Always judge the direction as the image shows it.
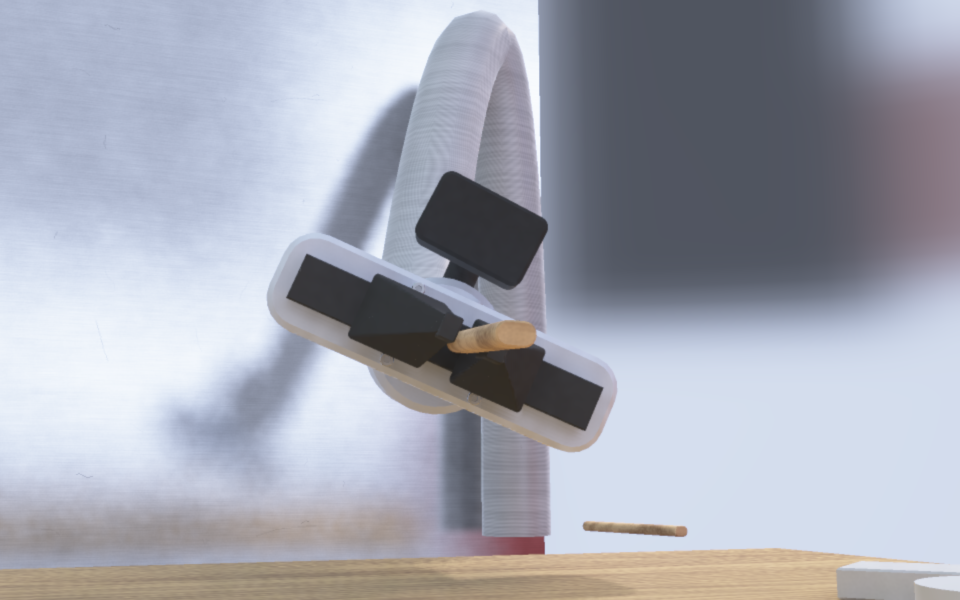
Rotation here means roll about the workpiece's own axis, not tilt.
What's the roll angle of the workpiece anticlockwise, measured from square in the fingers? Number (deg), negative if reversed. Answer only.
+19

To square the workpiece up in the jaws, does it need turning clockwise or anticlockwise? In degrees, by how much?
19° clockwise
